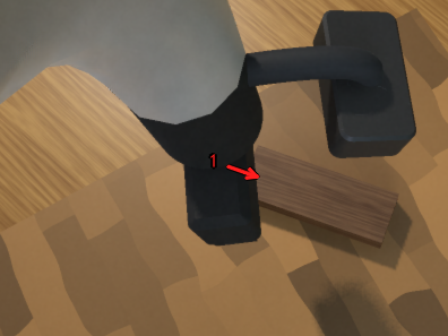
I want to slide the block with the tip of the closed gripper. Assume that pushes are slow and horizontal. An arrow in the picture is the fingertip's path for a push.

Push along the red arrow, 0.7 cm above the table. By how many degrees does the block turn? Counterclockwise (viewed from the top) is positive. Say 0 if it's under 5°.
0
